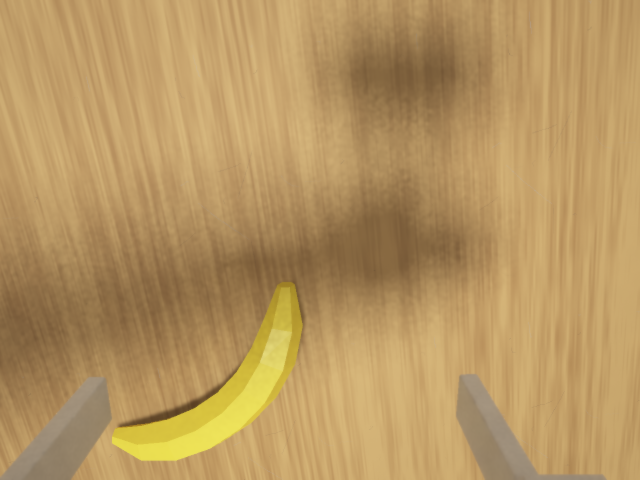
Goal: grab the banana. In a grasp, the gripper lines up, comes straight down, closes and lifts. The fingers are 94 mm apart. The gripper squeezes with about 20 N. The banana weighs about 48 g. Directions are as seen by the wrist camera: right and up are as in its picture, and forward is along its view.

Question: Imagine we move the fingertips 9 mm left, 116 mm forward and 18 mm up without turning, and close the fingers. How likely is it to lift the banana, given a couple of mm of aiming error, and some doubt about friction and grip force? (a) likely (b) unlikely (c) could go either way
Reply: a

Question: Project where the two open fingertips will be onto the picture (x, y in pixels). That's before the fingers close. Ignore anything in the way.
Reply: [195, 287] and [372, 285]

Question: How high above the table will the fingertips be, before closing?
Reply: 3 mm

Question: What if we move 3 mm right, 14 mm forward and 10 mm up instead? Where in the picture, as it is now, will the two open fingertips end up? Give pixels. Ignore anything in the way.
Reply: [142, 348] and [451, 345]
